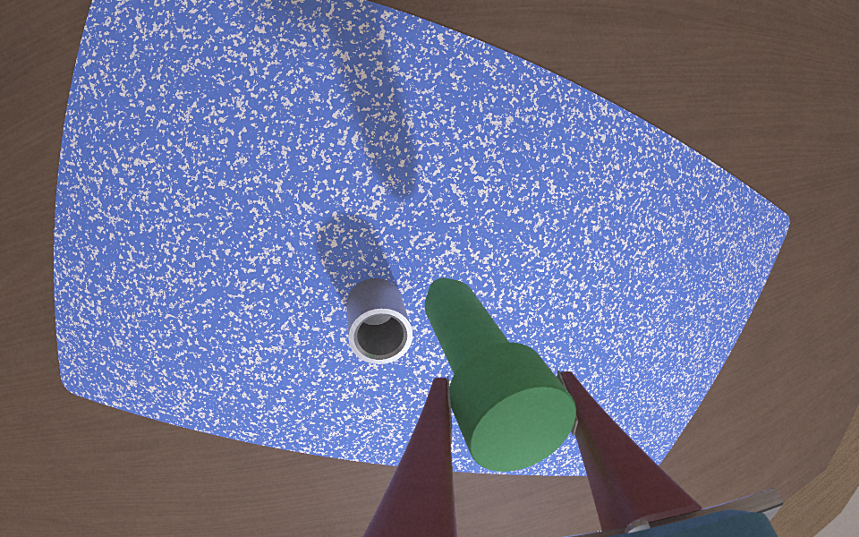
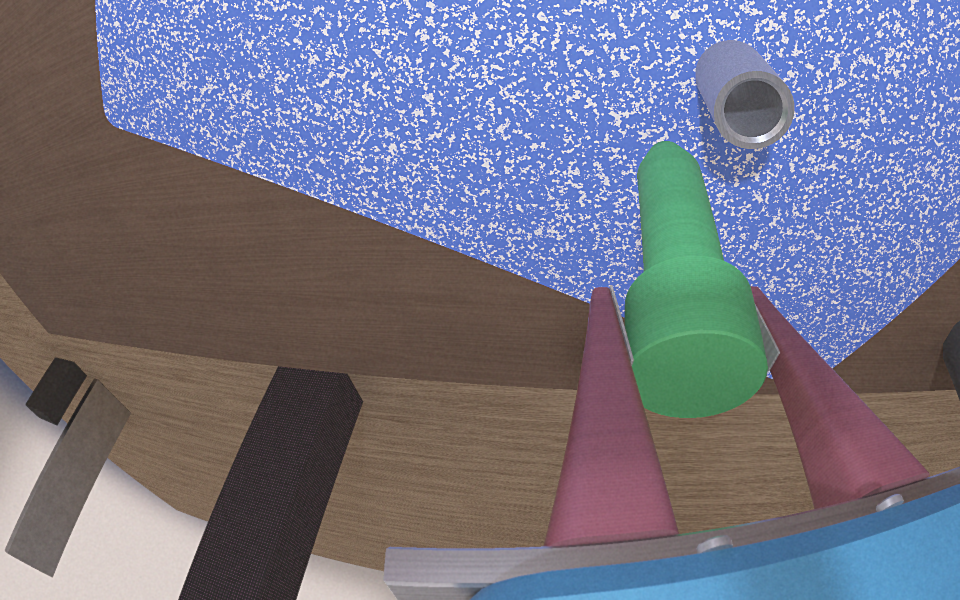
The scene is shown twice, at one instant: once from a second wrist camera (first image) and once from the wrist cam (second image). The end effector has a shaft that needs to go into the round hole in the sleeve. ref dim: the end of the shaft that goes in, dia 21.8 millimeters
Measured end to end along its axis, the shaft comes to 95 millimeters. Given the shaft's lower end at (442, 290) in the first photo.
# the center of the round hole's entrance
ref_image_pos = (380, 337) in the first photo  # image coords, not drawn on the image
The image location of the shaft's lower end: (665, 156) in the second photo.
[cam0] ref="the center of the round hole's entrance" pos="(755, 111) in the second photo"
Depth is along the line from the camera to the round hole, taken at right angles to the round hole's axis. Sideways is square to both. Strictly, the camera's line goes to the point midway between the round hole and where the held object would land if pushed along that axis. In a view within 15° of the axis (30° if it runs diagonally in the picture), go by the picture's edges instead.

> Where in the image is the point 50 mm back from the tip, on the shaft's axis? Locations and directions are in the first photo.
(476, 349)
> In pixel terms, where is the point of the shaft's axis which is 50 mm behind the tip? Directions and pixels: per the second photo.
(681, 246)
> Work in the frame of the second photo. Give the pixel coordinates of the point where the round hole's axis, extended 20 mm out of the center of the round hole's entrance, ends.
(771, 138)
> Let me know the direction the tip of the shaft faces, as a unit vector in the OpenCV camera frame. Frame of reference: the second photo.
[0.20, -0.71, 0.67]
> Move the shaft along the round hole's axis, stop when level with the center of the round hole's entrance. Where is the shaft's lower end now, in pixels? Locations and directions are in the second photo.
(664, 152)
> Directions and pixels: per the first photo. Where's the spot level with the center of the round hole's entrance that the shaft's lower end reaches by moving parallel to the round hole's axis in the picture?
(440, 287)
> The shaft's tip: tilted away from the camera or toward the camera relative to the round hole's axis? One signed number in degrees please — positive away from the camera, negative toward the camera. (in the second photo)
1
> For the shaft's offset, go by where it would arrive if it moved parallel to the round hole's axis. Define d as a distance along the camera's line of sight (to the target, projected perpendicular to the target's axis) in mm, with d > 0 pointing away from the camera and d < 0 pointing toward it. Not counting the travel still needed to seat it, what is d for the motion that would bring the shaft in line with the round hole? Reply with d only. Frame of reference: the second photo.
-1.8
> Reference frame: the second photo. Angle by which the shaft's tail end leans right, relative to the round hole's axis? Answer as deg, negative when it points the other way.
-1
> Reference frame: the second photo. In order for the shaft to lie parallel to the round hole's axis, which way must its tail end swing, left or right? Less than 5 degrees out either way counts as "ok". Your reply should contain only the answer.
ok
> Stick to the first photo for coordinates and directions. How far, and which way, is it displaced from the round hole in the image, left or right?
33.4 mm right
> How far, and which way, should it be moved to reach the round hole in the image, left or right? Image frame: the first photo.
33.4 mm left
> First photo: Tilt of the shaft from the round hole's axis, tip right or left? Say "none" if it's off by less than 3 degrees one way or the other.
none
